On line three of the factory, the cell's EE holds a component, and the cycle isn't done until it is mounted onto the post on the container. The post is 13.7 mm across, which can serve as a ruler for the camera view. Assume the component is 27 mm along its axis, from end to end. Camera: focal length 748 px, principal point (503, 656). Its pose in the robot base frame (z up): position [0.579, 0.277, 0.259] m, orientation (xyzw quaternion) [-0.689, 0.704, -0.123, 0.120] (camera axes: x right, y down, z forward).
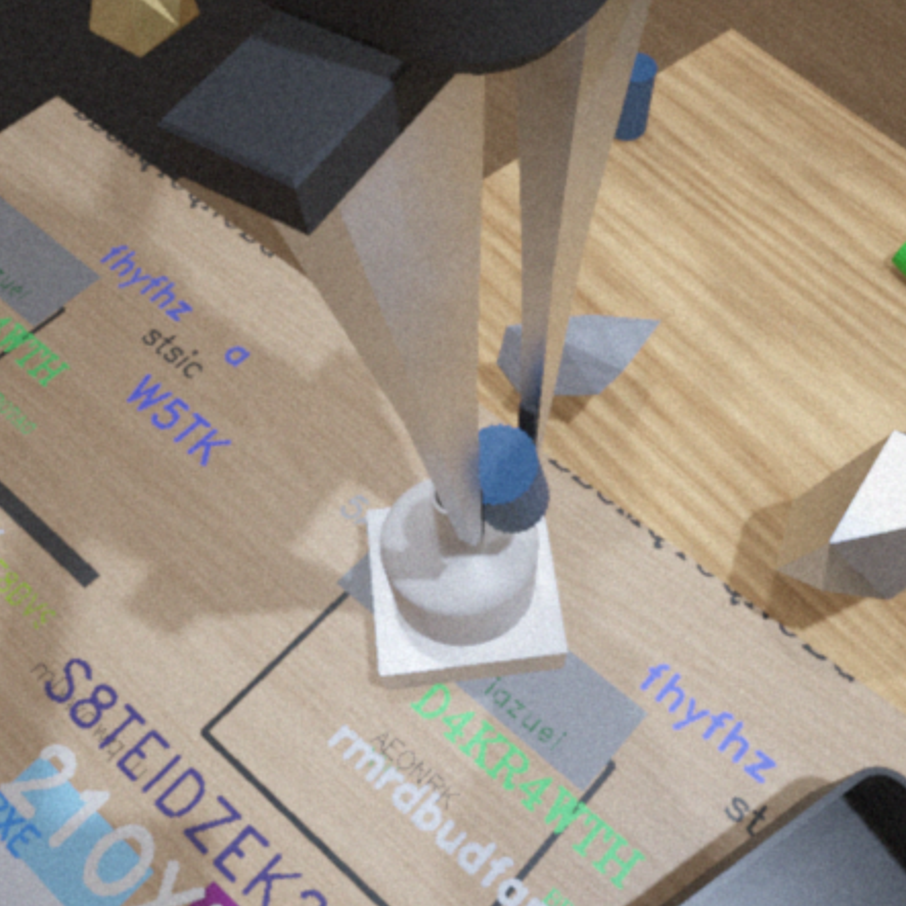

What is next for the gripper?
Swing the component's top 10° right and 13° to the far side, pivoting on its leading end. Move the component 17.0 mm left and 4.1 mm to the far side. Then slide it straight on.
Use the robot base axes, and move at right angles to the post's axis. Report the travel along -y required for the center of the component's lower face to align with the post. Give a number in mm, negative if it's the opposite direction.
-17.1
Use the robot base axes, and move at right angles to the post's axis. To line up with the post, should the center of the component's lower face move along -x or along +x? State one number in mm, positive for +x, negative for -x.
3.7
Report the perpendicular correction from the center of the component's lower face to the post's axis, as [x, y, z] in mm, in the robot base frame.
[3.7, 17.1, 0.0]
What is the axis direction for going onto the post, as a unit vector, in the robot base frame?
[0.00, 0.00, -1.00]
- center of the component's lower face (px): (513, 498)
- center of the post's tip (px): (453, 494)
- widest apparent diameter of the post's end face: 48 px
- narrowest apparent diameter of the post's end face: 41 px
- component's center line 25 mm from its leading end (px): (498, 467)
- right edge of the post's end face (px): (477, 493)
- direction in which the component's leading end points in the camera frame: [0.17, 0.10, 0.98]
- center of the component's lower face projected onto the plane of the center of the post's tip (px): (513, 504)
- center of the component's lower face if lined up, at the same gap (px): (453, 488)
